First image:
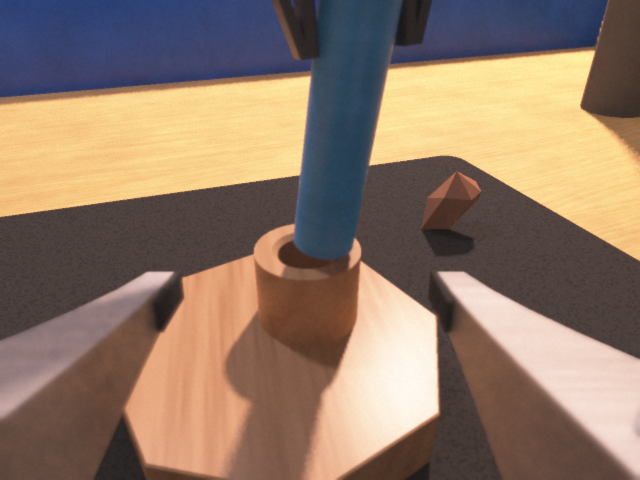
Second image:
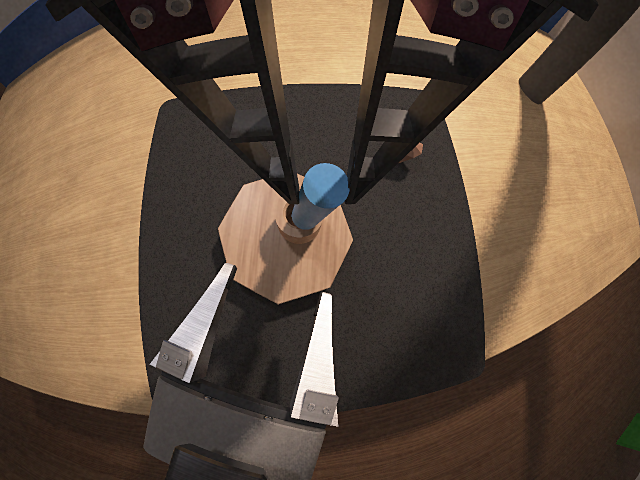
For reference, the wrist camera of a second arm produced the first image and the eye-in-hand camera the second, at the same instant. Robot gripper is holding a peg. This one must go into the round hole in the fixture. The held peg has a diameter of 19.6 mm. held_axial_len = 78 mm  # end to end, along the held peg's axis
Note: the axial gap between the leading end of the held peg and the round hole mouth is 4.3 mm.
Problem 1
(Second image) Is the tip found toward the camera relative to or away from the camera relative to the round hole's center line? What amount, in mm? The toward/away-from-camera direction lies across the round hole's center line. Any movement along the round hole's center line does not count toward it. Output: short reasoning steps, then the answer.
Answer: The second image: tip at (305, 215), round hole at (299, 212)
The first image: tip at (323, 240), round hole at (307, 248)
Let g be the gap along the axis, d the offset away from the second image's camera, and s the offset to the right in the second image
s ≈ 4.6 mm
In the second image it looks -1.9 mm out along the axis: 0.28 g + 0.96 d - 0.04 s = -1.9
In the first image it looks 2.6 mm out along the axis: 0.85 g + 0.52 d + 0.11 s = 2.6
Solving: g = 4.3 mm, d = -3.1 mm
=> Toward, 3.1 mm

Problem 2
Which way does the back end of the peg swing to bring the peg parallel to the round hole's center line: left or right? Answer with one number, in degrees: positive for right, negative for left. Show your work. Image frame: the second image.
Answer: Tip at (305, 215)
50 mm back along its center line: (316, 200)
If it were straight, that would be at (308, 189)
The difference has a component of 8.9 px right
At about 1.94 px/mm, that's 8.9 / 1.94 = 4.6 mm
Its back end leans asin(4.6 / 50) = 5° that way, so its tip points left
=> -5

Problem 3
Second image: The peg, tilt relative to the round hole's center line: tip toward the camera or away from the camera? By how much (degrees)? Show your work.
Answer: Tip at (305, 215)
50 mm back along its center line: (316, 200)
If it were straight, that would be at (308, 189)
The difference has a component of 9.7 px toward the camera
At about 1.82 px/mm, that's 9.7 / 1.82 = 5.3 mm
Its back end leans asin(5.3 / 50) = 6° that way, so its tip points away from the camera
=> Away, 6°
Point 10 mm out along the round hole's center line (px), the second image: (299, 208)
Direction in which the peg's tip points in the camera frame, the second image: [-0.17, 0.10, 0.98]
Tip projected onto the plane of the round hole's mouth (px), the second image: (305, 217)
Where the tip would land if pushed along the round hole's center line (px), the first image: (323, 252)
